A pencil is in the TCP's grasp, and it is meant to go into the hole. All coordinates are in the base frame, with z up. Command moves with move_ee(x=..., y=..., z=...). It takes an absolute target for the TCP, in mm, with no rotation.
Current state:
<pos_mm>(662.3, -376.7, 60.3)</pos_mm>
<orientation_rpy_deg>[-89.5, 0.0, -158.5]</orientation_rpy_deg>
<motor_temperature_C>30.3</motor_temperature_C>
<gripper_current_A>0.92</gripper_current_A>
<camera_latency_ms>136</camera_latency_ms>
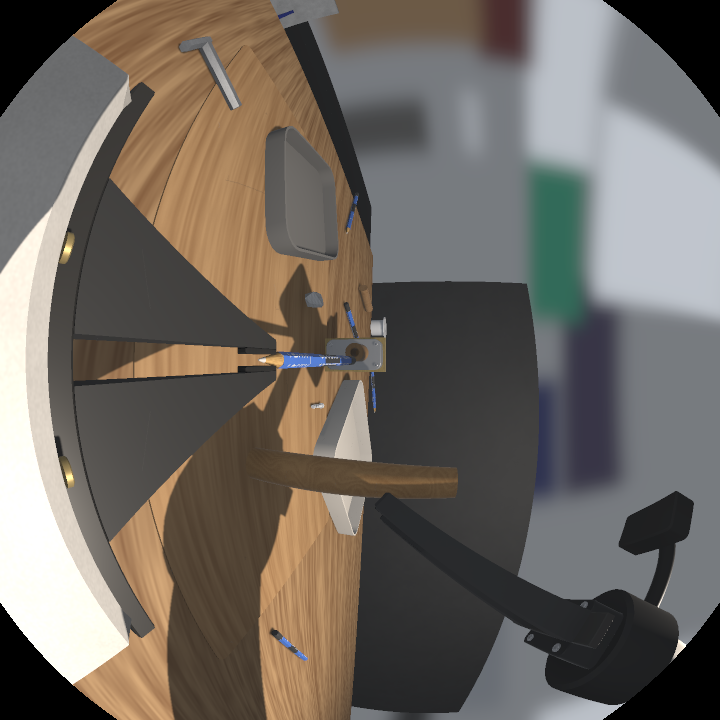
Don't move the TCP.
move_ee(x=662.3, y=-376.7, z=60.3)
